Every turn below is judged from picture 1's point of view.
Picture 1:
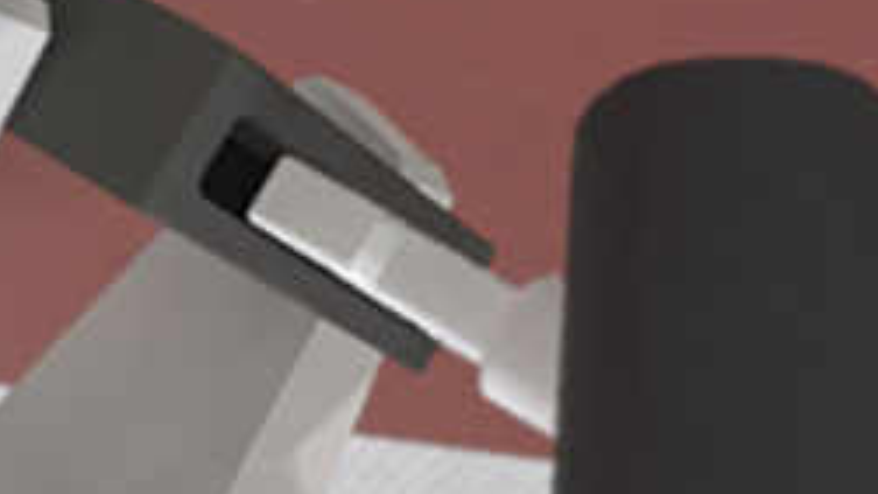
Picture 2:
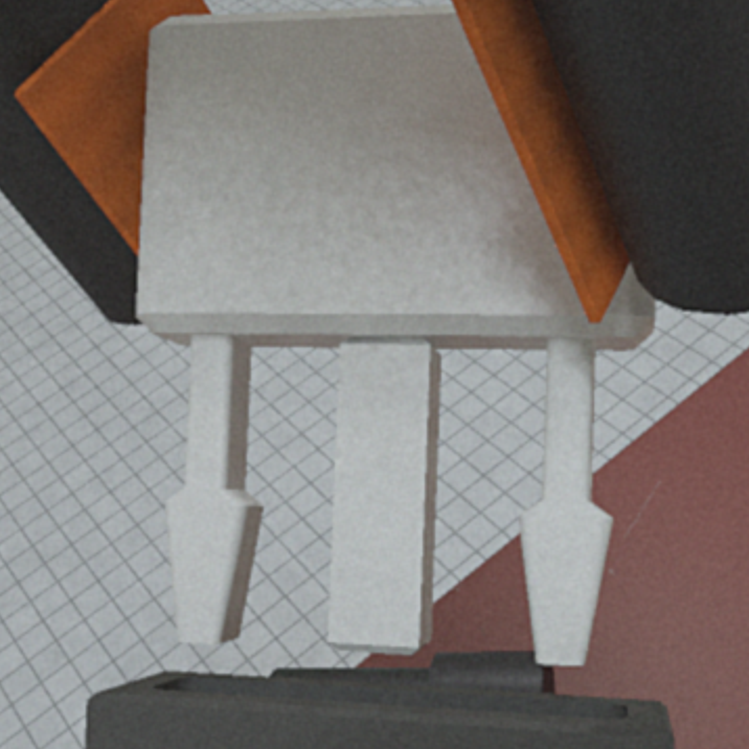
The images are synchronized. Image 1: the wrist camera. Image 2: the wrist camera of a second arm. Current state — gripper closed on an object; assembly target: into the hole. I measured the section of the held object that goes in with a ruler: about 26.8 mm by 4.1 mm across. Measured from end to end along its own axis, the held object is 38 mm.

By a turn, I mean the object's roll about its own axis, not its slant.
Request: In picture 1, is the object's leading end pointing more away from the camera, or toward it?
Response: Away
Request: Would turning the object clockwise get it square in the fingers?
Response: Yes
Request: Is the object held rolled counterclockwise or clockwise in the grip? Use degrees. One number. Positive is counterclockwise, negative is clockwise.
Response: 25
